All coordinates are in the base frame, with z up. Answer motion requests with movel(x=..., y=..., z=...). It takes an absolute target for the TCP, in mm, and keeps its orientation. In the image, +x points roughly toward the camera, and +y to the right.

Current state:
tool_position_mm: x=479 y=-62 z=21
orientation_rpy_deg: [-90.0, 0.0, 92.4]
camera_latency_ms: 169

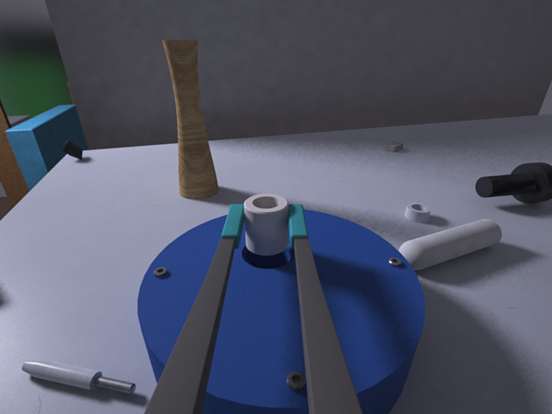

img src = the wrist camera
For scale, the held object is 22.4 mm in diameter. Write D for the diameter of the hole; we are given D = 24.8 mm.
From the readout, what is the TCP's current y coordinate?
-62

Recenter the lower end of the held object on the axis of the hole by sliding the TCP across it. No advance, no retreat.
movel(x=479, y=-61, z=21)
